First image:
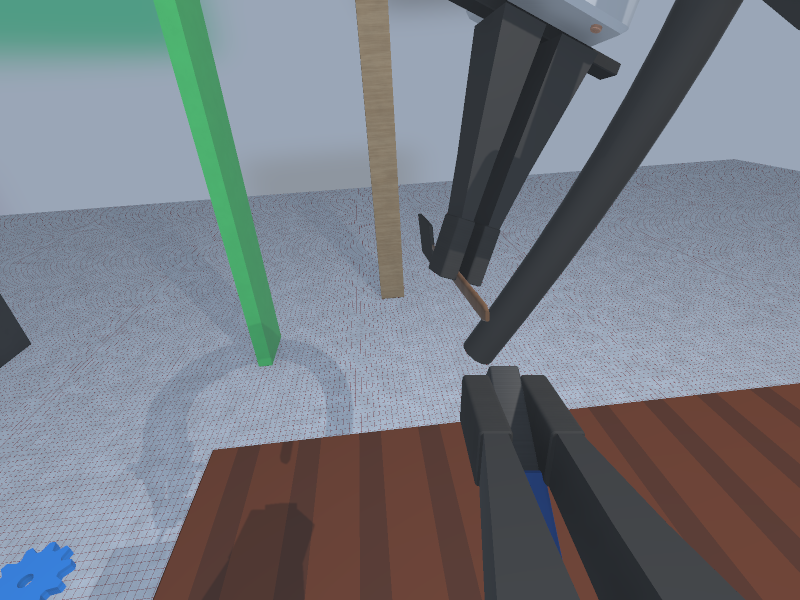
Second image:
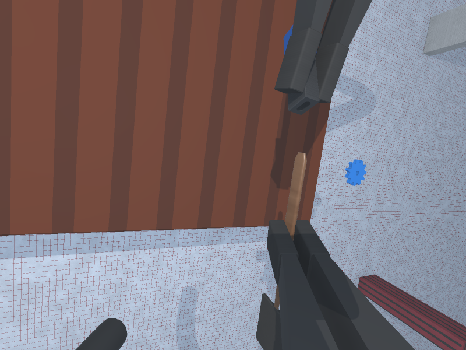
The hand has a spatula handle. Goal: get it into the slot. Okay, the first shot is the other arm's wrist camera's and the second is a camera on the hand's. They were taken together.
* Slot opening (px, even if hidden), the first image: (499, 375)
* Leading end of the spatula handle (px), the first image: (487, 316)
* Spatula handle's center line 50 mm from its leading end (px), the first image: (455, 276)
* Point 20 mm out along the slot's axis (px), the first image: (491, 330)
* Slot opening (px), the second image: (303, 106)
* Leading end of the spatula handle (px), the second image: (301, 152)
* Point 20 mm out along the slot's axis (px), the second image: (305, 135)
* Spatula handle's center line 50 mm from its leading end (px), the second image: (288, 231)
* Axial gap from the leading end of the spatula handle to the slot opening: 30 mm
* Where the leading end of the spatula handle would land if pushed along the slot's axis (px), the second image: (299, 109)
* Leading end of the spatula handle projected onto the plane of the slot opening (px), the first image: (497, 379)

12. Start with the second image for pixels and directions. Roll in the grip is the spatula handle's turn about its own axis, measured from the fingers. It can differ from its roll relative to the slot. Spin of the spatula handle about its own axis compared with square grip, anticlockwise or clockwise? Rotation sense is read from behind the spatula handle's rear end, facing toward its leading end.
Clockwise

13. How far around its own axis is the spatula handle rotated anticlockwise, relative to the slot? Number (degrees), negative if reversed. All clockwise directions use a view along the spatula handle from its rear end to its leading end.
-5.3

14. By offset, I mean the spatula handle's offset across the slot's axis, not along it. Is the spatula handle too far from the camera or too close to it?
Too far from the camera, by 3 mm.

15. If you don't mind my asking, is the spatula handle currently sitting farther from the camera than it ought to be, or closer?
farther

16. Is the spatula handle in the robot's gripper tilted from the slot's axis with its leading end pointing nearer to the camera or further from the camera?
Nearer

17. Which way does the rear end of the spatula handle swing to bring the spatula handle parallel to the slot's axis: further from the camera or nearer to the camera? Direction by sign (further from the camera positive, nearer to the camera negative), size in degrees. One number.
-28.0

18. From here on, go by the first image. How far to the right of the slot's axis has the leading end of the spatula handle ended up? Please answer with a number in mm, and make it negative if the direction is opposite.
-1

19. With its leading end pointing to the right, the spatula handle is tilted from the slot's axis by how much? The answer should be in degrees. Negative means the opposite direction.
15.6

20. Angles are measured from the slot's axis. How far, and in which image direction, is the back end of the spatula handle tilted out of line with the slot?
15.6° to the left
